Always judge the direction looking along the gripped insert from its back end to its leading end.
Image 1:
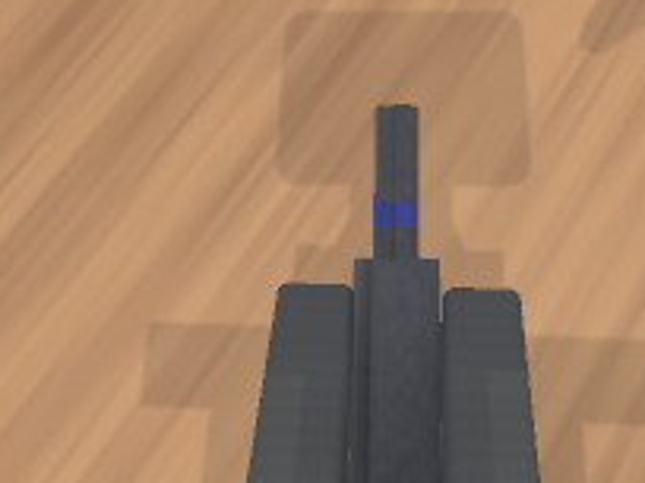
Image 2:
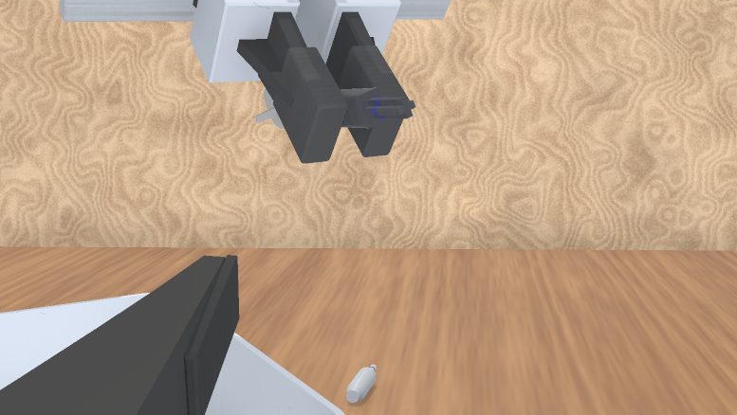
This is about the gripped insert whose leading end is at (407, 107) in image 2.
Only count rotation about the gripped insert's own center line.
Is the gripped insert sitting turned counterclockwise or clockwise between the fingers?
Clockwise

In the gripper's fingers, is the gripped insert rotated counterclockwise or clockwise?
Clockwise
